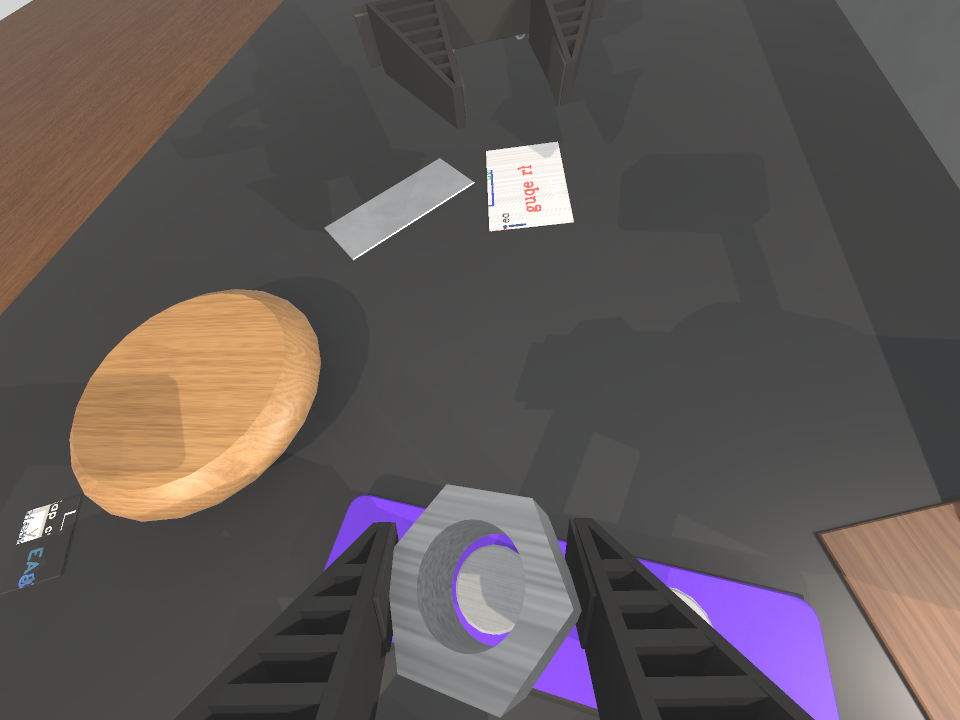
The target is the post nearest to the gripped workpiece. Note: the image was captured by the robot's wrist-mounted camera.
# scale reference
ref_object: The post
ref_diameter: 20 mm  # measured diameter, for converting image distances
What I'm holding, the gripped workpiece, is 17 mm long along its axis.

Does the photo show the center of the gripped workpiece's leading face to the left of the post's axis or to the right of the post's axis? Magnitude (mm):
1.6 mm right
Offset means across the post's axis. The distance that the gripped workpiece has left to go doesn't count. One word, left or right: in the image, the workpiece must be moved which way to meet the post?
left
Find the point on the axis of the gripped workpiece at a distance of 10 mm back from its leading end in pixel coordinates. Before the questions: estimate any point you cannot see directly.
(481, 583)
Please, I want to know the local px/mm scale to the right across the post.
4.0
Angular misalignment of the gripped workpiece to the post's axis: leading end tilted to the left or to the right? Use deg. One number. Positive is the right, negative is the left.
+14
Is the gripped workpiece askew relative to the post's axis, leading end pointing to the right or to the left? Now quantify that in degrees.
14 deg right
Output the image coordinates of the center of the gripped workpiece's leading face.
(496, 586)
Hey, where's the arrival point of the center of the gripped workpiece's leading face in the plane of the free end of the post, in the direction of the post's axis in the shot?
(500, 588)
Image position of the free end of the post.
(493, 587)
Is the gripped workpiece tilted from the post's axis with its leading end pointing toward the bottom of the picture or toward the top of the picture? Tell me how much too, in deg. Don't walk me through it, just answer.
1 deg down
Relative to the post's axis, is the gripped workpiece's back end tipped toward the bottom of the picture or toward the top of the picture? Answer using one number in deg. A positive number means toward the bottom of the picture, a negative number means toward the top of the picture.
-1
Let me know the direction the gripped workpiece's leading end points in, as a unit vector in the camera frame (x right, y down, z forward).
[0.34, 0.53, 0.78]
